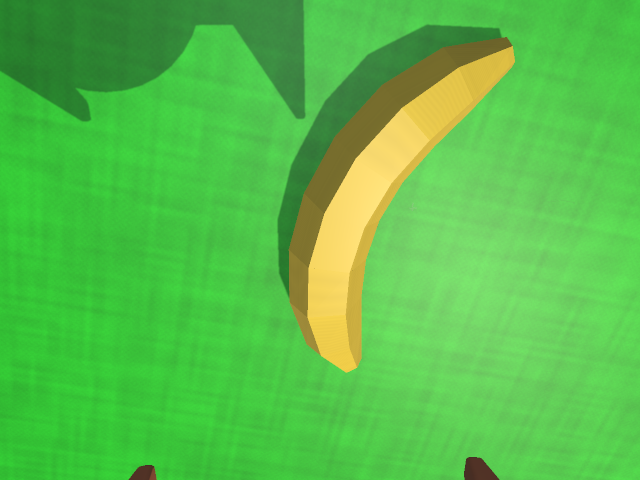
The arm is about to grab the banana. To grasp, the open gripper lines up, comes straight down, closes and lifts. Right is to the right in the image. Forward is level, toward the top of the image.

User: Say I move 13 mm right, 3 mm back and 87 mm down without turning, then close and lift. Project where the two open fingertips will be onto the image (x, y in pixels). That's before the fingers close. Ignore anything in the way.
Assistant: [246, 299] and [437, 295]

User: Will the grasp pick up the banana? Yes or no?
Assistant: No
